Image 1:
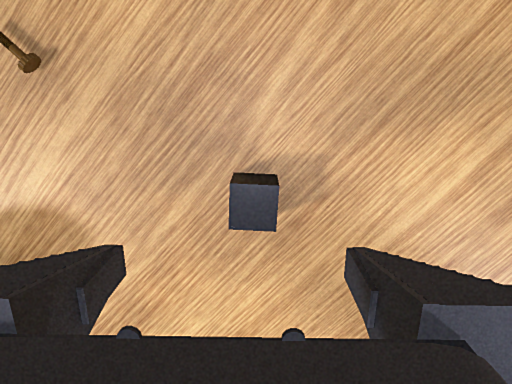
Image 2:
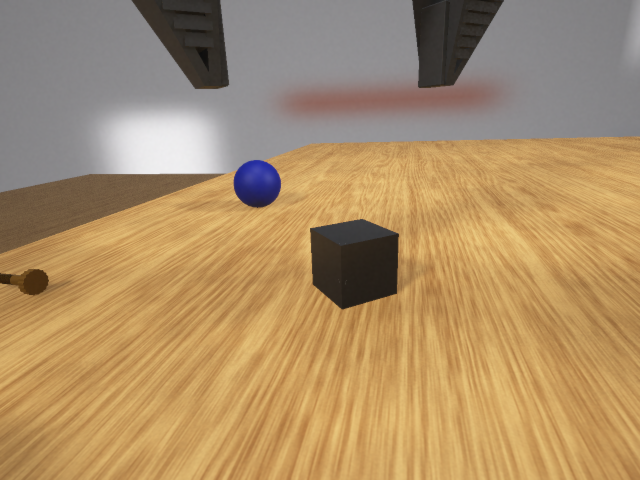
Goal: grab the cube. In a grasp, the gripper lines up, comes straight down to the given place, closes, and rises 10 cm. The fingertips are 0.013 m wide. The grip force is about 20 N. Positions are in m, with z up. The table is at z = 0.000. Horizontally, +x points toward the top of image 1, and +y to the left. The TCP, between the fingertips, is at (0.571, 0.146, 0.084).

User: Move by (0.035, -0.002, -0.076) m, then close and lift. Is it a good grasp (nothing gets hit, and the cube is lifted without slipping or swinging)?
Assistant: No
